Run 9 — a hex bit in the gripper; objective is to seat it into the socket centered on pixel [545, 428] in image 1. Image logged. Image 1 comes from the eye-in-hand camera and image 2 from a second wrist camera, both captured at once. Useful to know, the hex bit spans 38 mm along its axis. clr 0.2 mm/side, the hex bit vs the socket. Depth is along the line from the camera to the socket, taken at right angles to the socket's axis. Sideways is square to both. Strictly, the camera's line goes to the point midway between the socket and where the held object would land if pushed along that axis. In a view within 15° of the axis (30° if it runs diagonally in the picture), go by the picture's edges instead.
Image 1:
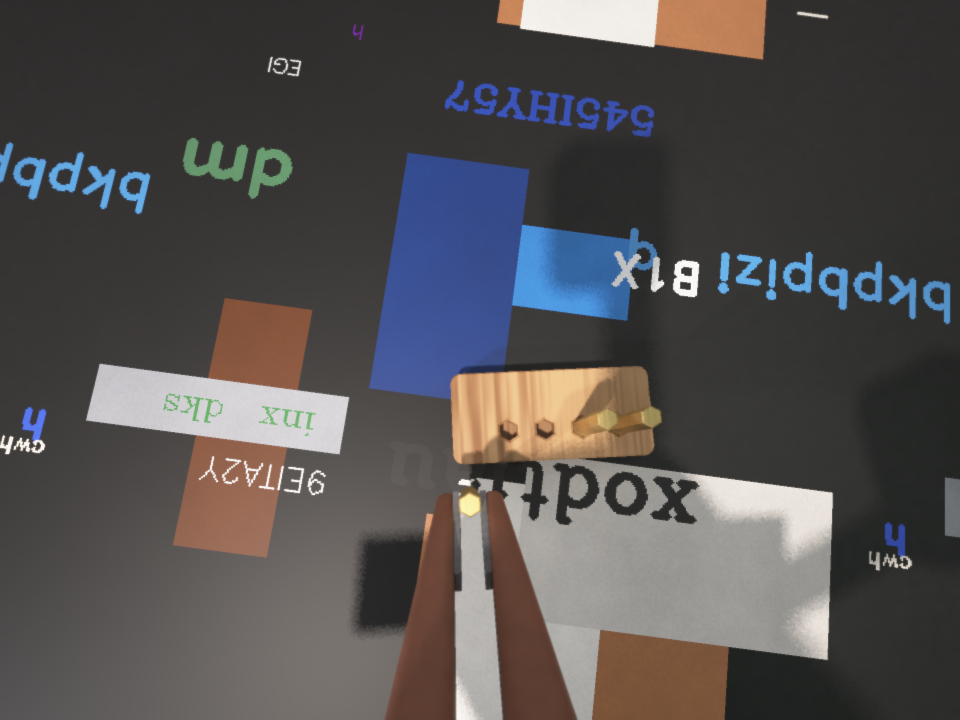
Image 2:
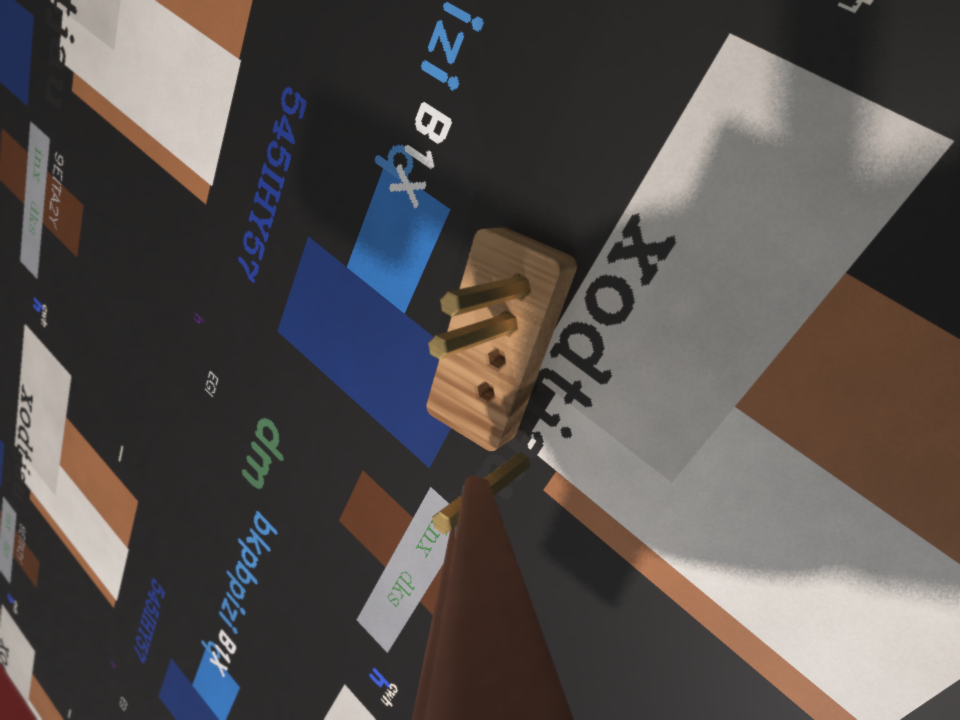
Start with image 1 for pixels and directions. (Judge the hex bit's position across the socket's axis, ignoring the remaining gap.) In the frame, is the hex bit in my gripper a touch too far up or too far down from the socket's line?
down
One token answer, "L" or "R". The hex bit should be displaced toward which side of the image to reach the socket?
R
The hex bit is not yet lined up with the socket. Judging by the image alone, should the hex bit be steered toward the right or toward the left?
Toward the right
